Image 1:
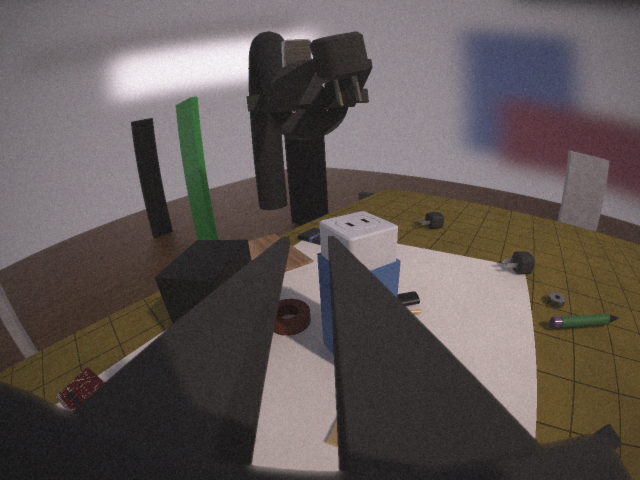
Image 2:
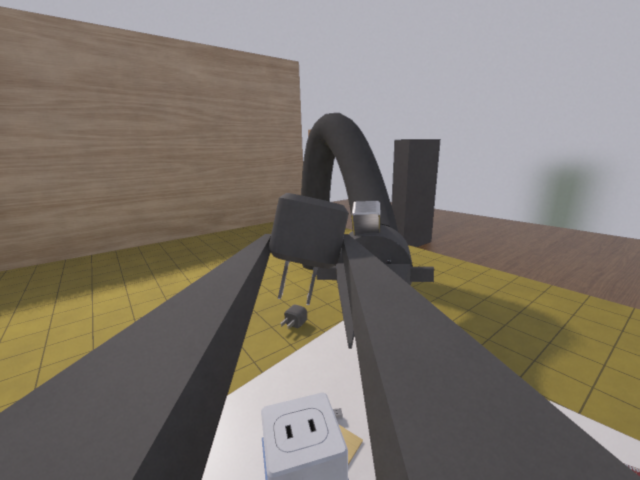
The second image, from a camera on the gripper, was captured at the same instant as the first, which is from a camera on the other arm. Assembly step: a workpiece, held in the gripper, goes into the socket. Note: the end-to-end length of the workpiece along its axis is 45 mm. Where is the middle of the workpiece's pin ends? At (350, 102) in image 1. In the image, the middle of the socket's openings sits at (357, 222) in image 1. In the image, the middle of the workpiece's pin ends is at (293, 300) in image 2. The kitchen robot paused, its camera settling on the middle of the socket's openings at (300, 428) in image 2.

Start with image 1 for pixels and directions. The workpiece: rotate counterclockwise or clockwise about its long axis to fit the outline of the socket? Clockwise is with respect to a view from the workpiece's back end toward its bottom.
Counterclockwise
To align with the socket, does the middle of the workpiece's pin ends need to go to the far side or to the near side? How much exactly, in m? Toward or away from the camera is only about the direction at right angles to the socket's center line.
Near side, 0.0048 m
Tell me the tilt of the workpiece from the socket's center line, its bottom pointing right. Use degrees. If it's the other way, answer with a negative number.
+9
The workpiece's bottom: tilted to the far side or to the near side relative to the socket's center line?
Far side
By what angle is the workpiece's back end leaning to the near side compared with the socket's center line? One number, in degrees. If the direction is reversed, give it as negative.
+17
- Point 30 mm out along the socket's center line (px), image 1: (357, 179)
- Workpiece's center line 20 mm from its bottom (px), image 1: (343, 73)
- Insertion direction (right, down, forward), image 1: [0.06, 0.91, 0.41]
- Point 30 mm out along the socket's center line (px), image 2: (297, 383)
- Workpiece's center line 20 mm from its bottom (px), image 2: (303, 256)
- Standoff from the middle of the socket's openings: 0.0807 m
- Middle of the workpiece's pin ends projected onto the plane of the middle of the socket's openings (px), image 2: (302, 437)
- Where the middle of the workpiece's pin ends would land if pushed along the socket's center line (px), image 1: (353, 220)
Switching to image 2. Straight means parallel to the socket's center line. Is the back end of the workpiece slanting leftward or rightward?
It slants rightward.
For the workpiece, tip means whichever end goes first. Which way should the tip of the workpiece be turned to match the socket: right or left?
Right
